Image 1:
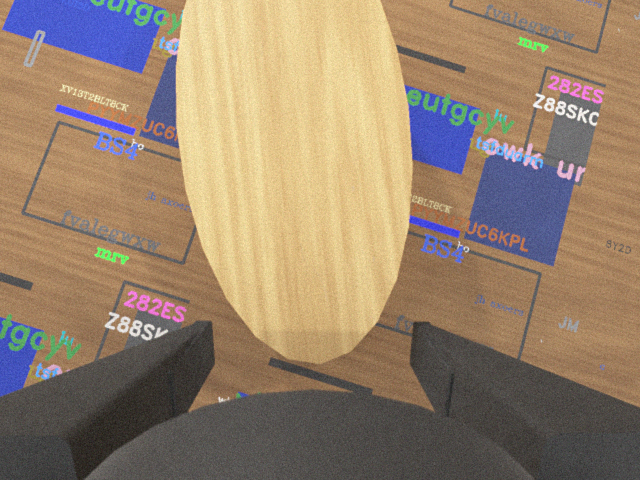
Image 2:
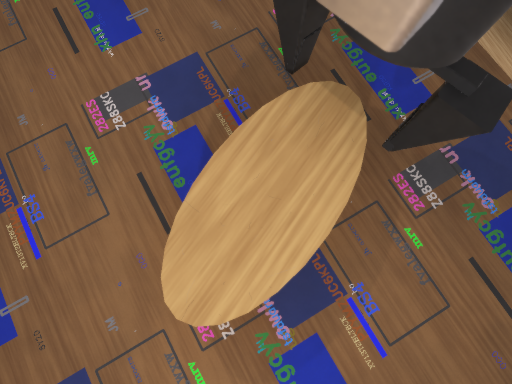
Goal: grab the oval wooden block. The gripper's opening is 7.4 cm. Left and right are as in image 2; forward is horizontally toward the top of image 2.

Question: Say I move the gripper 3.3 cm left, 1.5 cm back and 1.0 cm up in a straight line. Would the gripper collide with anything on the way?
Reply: Yes
